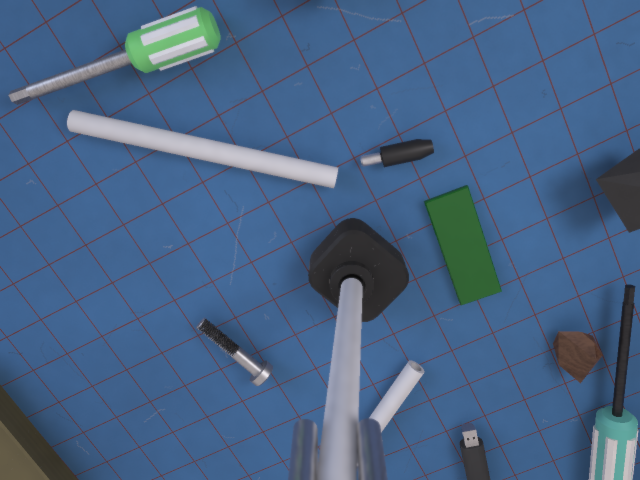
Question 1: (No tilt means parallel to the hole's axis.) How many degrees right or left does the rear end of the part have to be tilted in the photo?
4° right.
